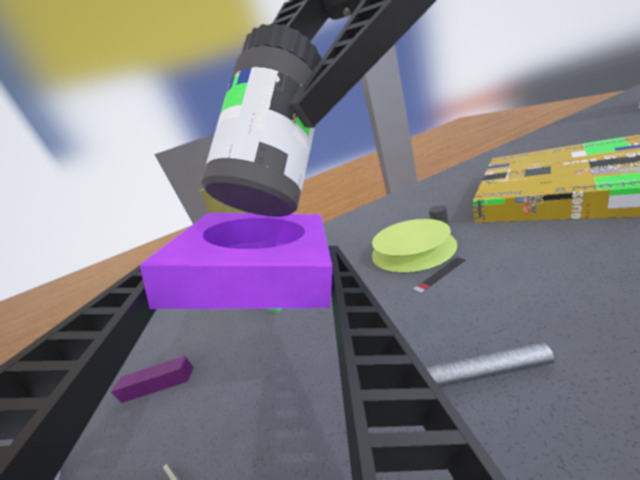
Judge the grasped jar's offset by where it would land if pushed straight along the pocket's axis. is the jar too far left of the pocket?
yes
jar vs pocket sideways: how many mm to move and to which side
1.8 mm, right
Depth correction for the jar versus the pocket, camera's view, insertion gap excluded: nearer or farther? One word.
farther
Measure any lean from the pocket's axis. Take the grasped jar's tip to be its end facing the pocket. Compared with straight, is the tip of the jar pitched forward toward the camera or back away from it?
The tip is pitched forward toward the camera.
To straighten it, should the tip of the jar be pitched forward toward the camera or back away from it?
The tip should be pitched back away from the camera.
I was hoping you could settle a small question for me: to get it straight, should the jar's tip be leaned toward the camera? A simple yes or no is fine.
No
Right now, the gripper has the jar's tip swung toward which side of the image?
Left
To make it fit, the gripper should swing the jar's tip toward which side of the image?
Right
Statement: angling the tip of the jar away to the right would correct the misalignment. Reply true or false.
true
